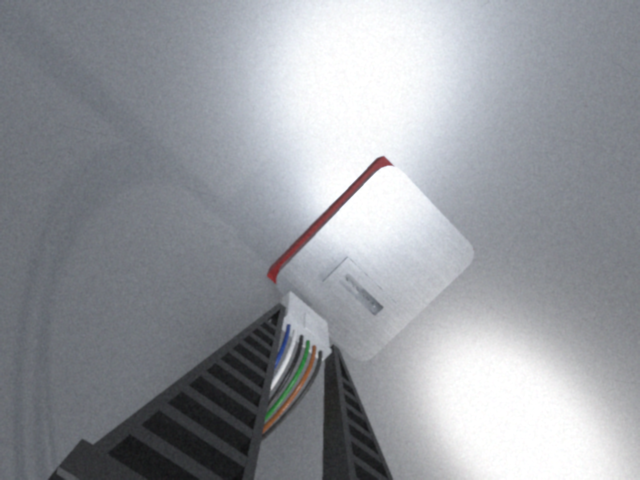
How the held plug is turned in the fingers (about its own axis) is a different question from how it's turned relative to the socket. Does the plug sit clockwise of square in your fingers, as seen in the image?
Yes

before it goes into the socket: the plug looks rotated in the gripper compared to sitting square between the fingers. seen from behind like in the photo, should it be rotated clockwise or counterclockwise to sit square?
counterclockwise

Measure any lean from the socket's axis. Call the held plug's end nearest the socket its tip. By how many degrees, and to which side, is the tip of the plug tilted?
3.1° to the right

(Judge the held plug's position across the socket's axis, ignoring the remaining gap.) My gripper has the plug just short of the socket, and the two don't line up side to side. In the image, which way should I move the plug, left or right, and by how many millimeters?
Right, 32 mm

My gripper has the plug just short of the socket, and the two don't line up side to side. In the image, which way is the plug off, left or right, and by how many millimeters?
Left, 32 mm

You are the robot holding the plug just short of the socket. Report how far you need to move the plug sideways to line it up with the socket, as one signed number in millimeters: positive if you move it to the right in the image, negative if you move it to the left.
+32 mm

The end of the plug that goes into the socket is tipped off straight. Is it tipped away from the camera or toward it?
toward

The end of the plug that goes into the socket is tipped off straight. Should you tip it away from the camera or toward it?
away

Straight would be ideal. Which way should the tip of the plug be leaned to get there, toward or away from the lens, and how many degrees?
Away from the lens, 10.6°
